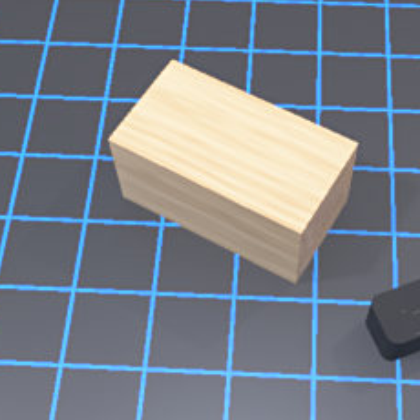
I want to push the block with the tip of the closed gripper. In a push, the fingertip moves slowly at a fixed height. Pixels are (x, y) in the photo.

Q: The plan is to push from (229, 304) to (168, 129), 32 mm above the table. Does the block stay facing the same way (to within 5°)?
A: No

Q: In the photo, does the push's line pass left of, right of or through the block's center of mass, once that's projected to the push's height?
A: Left of it

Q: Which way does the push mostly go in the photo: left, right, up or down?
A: up
